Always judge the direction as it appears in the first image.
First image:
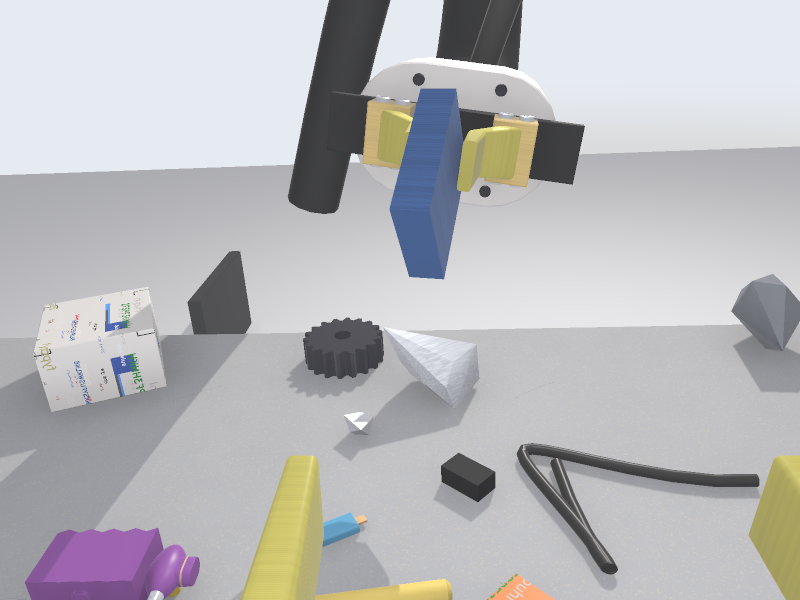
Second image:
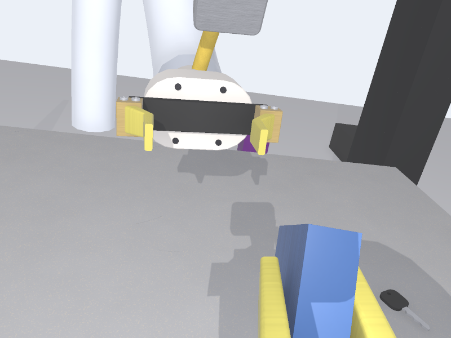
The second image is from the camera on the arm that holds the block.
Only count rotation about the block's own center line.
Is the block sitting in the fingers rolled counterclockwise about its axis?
Yes
